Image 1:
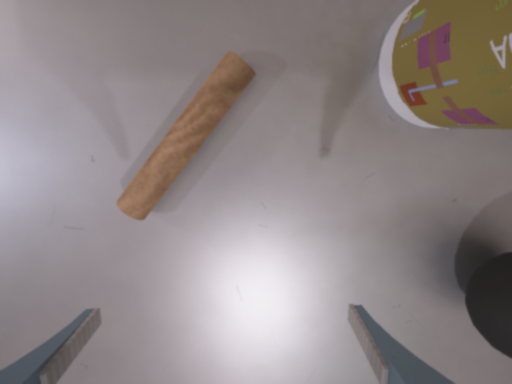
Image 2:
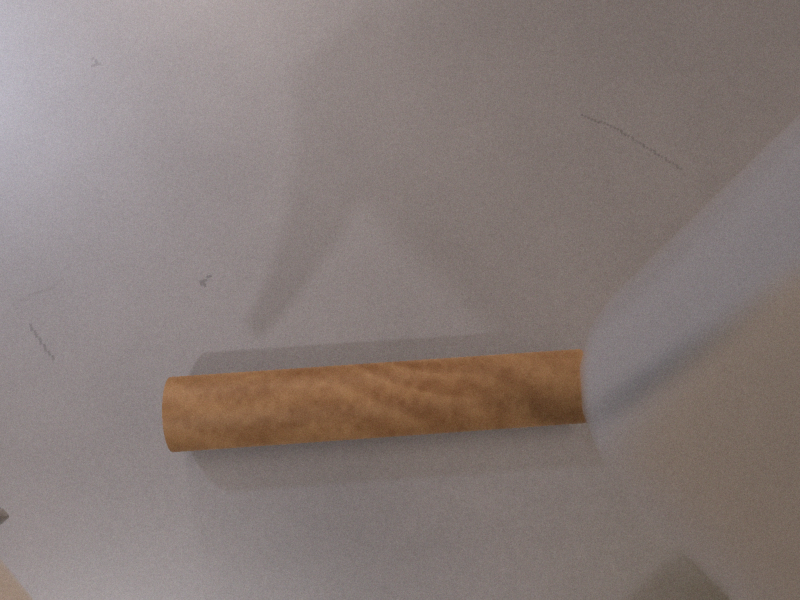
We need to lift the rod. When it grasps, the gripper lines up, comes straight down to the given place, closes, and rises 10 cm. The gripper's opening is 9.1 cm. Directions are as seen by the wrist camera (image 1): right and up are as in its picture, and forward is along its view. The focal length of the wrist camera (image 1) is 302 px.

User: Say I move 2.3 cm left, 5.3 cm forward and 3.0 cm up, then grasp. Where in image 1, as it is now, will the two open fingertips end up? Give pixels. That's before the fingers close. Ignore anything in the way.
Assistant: [108, 220] and [276, 218]

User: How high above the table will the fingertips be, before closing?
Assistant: 1.0 cm

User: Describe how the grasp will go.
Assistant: A finger catches its edge, and pushes it aside.
